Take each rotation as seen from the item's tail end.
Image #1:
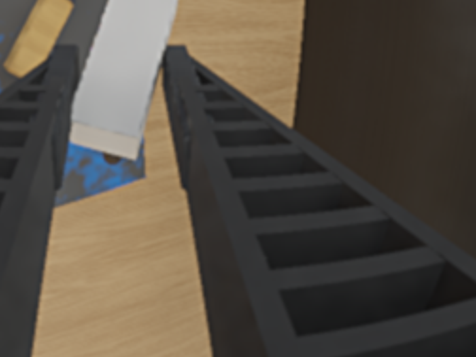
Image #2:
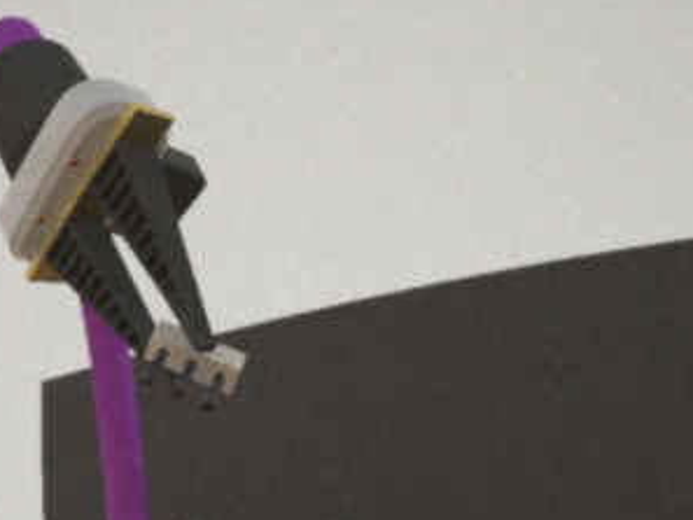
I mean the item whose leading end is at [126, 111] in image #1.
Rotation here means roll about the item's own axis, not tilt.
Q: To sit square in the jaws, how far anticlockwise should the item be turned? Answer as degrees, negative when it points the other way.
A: 15
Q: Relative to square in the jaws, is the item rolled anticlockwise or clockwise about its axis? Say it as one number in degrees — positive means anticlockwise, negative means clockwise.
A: -15
